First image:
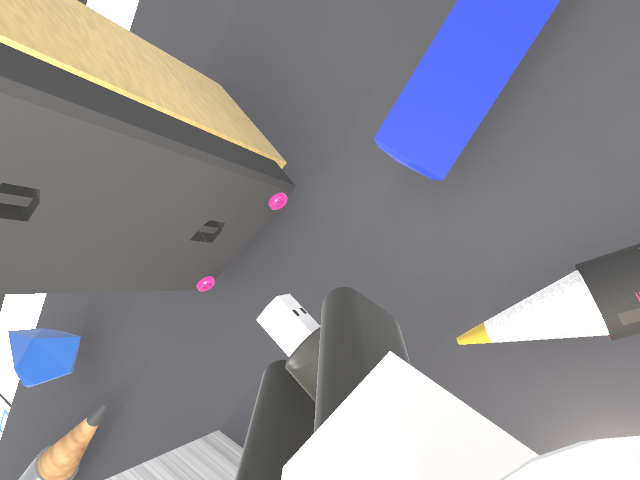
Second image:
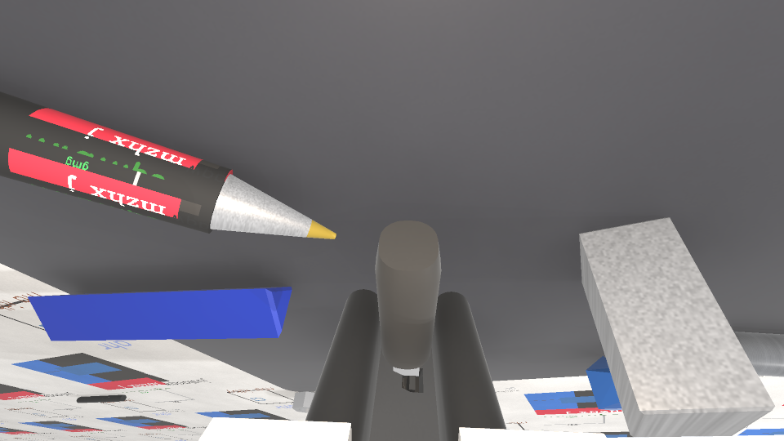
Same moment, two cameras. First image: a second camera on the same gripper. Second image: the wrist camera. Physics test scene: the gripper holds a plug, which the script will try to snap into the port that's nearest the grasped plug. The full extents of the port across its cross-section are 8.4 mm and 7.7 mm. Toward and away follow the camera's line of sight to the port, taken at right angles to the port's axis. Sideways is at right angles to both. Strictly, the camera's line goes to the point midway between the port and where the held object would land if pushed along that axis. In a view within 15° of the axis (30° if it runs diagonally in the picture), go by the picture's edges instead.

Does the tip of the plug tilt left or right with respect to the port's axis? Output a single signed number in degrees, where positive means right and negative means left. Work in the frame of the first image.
-7
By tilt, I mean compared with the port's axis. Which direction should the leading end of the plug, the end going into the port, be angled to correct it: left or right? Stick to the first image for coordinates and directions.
right
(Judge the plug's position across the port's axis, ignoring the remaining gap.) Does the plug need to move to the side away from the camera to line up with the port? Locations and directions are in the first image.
Yes
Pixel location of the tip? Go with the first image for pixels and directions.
(274, 305)
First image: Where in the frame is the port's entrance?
(209, 231)
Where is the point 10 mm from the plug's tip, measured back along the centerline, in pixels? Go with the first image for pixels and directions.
(302, 337)
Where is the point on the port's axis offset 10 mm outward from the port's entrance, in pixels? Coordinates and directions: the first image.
(227, 258)
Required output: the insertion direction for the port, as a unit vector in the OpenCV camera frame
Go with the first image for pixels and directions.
[-0.58, -0.71, 0.41]
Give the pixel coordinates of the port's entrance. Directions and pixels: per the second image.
(412, 379)
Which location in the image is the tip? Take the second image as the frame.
(406, 361)
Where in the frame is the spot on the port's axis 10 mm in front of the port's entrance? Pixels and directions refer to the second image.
(415, 371)
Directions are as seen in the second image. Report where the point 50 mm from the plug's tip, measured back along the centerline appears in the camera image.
(408, 253)
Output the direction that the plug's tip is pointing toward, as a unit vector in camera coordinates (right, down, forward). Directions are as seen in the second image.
[0.01, 0.71, 0.71]
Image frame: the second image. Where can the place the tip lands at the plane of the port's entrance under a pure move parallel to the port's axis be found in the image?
(397, 388)
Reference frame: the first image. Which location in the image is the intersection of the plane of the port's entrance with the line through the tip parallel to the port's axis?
(212, 216)
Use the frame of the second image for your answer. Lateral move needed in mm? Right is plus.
3.9 mm
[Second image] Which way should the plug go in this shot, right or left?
It should go right.
